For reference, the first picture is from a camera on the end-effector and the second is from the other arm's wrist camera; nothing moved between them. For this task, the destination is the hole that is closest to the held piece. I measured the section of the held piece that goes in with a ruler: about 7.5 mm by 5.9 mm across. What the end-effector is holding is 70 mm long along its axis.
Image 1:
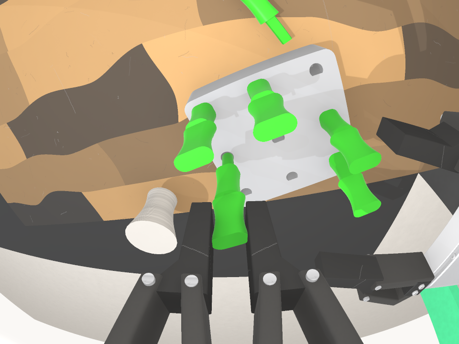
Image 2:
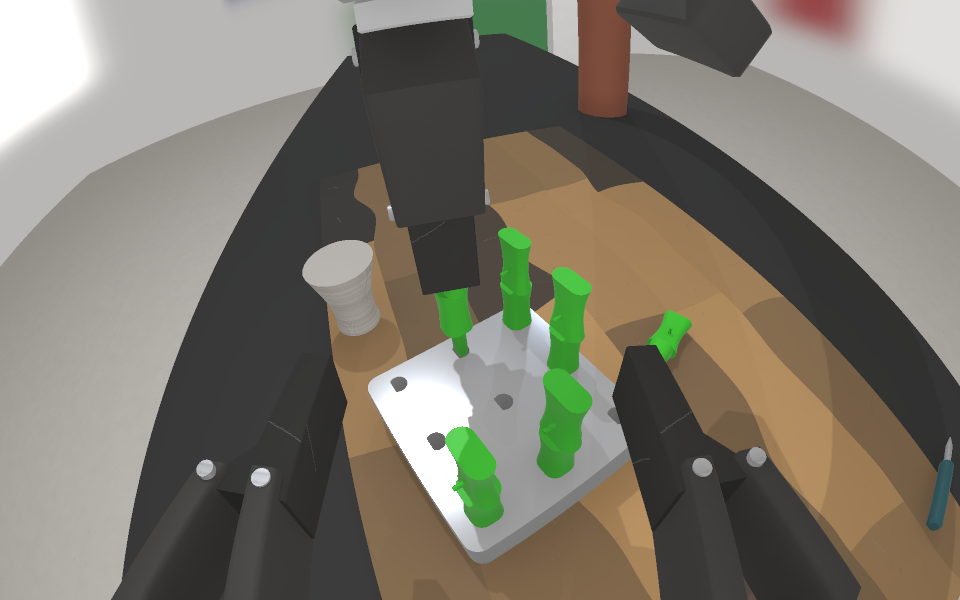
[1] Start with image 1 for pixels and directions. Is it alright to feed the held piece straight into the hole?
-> Yes. It's lined up and straight, so guide it straight in.
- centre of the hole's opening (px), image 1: (227, 157)
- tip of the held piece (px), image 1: (227, 157)
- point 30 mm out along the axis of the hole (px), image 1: (227, 185)
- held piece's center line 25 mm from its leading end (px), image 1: (228, 180)
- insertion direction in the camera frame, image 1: [-0.01, -0.59, 0.81]
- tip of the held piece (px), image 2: (460, 351)
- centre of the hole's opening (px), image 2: (460, 350)
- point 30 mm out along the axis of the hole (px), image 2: (452, 306)
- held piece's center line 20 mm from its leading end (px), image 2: (455, 323)
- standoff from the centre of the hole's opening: 0.2 mm
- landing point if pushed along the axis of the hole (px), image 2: (460, 351)
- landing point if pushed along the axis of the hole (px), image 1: (227, 157)
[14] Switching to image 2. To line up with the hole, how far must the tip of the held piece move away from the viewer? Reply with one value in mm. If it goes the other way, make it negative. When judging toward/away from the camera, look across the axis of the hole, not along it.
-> 0.4
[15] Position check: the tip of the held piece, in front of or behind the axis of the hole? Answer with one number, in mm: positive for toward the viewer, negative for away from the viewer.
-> 0.4
